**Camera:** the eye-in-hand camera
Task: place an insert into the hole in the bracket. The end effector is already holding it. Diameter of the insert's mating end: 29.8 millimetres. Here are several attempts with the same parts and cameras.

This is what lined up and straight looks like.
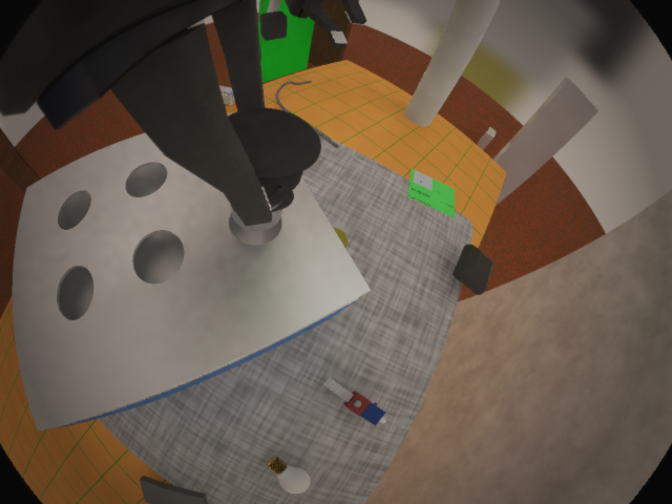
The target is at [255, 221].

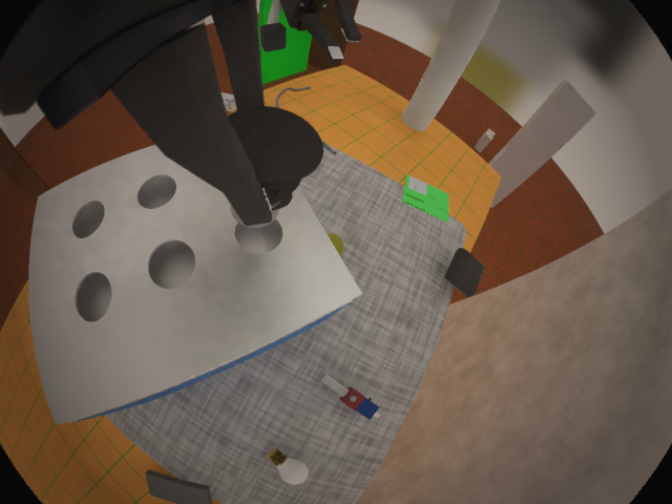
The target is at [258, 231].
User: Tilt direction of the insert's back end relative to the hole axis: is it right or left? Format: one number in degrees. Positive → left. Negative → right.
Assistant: -3.1
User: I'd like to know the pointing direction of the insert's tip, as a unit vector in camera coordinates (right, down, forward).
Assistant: [-0.39, 0.37, 0.84]

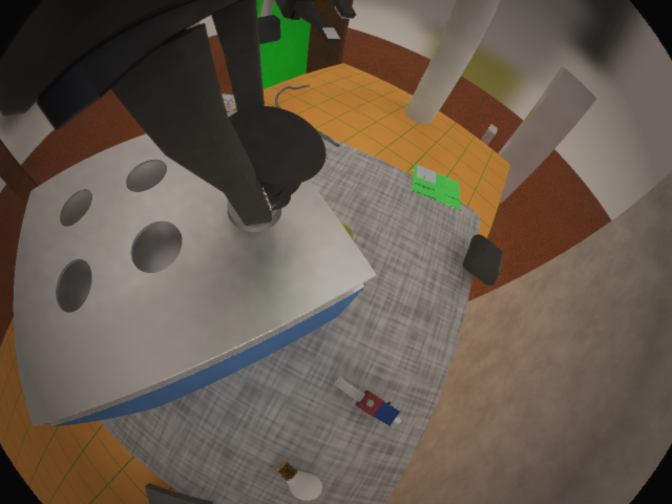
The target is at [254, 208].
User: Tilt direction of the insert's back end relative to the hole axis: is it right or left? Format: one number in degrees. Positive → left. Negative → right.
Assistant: -9.4
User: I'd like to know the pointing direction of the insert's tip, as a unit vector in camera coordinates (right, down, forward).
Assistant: [-0.45, 0.36, 0.81]

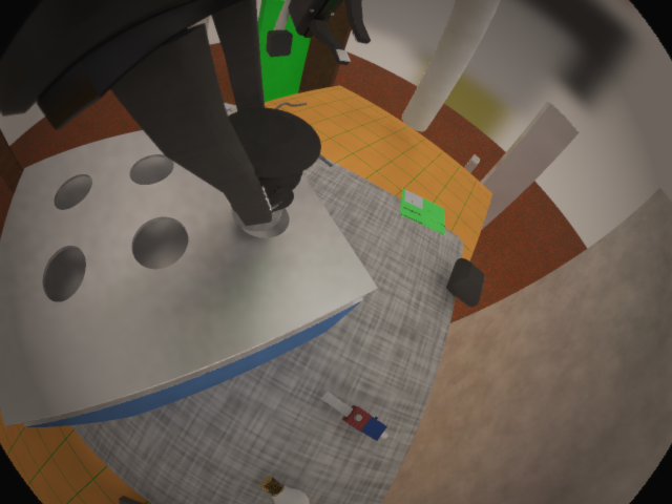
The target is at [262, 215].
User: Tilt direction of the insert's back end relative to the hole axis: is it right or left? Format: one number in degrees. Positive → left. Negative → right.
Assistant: 3.6
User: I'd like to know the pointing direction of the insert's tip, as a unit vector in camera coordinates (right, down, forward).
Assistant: [-0.33, 0.44, 0.83]

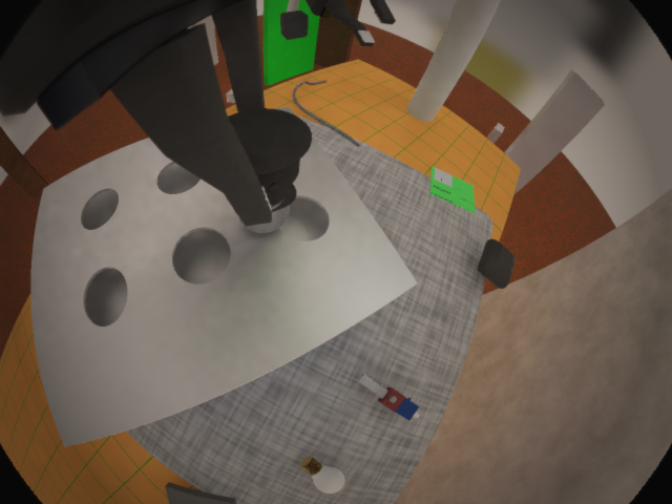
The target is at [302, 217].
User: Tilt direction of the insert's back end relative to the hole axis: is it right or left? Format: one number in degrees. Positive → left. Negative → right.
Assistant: 7.1
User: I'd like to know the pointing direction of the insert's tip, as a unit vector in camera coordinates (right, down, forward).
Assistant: [-0.17, 0.47, 0.87]

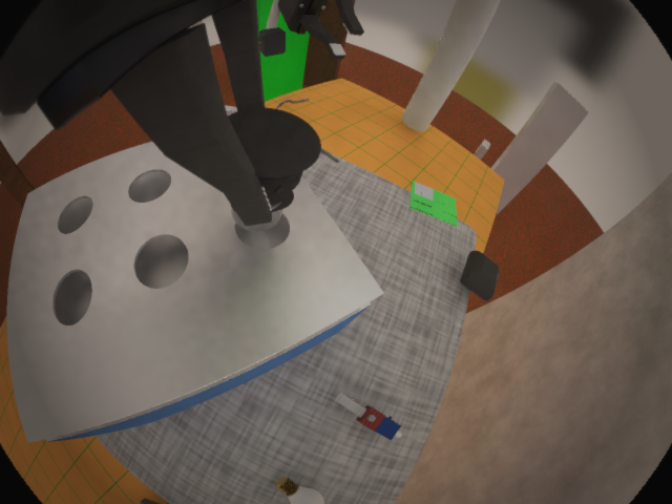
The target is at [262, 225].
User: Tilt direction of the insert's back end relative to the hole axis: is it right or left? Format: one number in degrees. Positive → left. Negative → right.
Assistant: -0.7
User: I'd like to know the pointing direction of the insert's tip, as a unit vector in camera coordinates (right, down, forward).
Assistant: [-0.33, 0.44, 0.83]

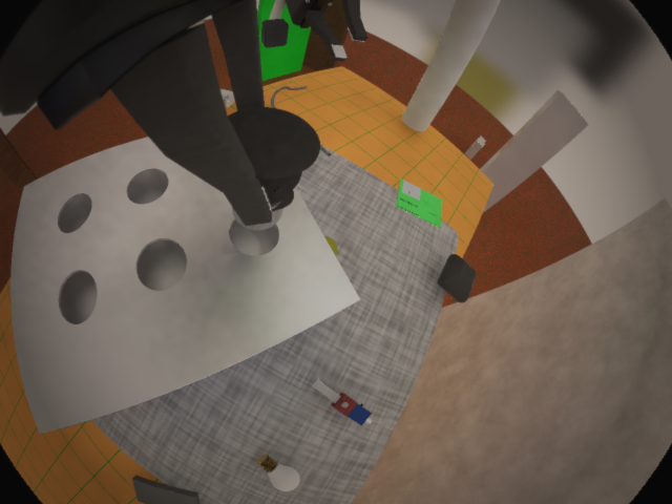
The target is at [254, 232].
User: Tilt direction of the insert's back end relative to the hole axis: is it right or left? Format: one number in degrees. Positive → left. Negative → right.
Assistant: 4.5
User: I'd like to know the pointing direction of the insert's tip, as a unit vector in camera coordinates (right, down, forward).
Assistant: [-0.32, 0.42, 0.85]

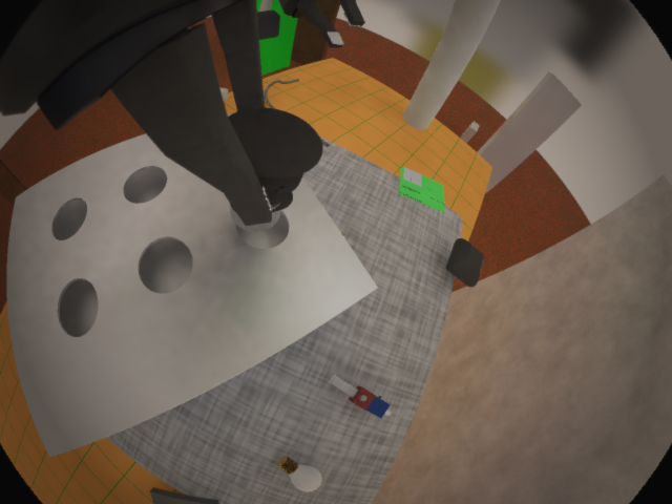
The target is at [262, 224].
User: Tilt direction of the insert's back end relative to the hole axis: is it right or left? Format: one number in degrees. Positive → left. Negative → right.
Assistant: 0.0
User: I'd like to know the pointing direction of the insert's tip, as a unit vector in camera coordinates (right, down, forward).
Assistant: [-0.37, 0.44, 0.82]
